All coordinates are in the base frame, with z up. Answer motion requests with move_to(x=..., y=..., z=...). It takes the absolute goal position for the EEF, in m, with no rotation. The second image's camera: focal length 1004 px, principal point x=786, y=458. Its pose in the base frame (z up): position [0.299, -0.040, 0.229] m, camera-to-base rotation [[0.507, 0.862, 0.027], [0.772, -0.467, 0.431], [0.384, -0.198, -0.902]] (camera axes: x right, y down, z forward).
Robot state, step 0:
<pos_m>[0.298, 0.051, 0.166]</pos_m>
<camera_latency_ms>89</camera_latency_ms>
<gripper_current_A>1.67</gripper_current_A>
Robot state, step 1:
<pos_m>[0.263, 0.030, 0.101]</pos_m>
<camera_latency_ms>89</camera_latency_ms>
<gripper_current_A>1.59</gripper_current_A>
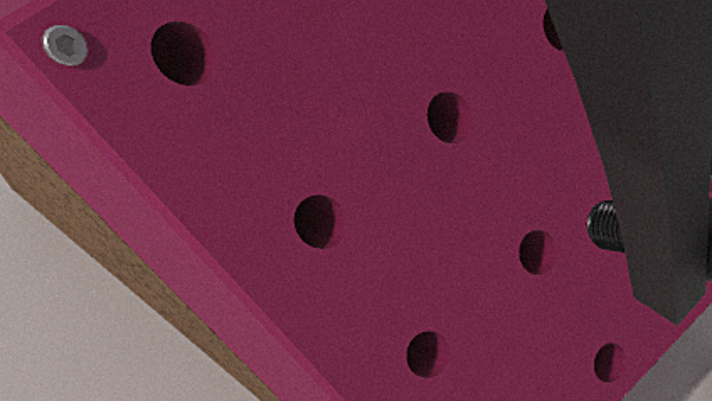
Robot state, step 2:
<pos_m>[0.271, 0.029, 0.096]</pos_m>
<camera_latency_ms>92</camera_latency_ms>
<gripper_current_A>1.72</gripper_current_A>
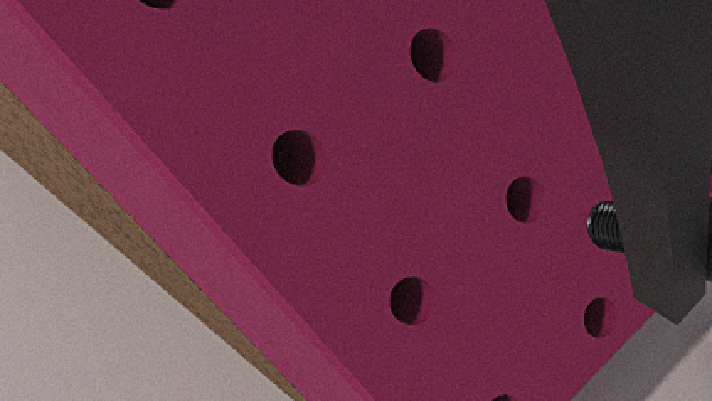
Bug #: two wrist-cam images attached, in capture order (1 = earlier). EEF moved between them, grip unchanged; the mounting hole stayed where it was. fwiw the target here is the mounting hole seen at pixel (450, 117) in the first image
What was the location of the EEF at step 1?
[0.263, 0.030, 0.101]
